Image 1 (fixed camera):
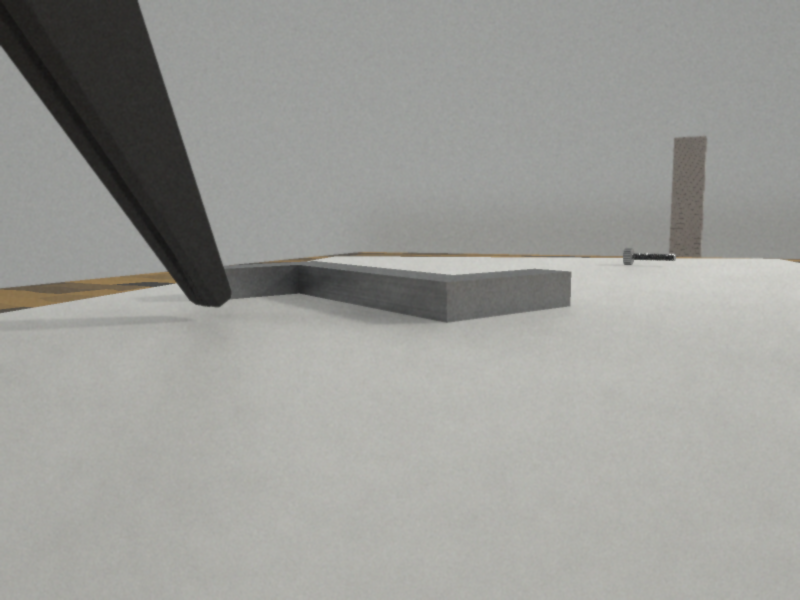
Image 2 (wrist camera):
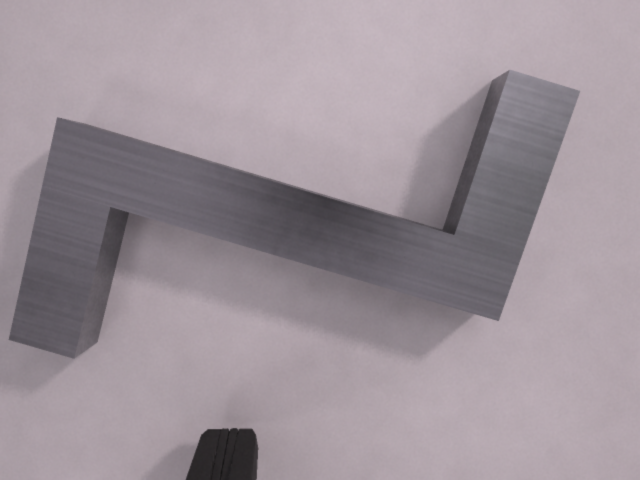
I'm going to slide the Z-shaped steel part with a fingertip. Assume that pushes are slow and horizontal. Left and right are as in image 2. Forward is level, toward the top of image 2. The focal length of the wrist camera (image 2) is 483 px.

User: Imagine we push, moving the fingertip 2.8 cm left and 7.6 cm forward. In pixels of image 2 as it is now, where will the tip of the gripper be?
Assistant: (90, 93)

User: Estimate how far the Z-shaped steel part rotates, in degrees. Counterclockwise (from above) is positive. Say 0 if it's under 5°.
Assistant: -23

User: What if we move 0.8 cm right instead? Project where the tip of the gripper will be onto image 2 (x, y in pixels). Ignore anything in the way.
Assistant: (266, 435)

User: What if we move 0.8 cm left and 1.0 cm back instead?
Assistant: (196, 474)

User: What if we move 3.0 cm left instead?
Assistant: (100, 433)
